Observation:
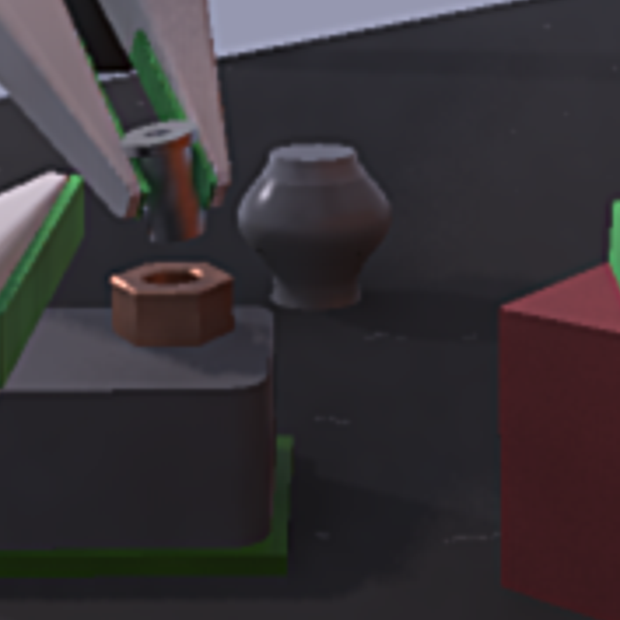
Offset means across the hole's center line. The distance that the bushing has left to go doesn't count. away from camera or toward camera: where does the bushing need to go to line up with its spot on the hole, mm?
away from camera, 4.1 mm
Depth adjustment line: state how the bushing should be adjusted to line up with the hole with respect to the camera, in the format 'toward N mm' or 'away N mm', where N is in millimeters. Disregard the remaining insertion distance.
away 4.1 mm
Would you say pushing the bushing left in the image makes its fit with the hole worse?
No
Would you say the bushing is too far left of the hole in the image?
No
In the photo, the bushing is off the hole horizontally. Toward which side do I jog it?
The left side
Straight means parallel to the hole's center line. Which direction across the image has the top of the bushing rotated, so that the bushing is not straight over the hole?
Left
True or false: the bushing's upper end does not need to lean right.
false
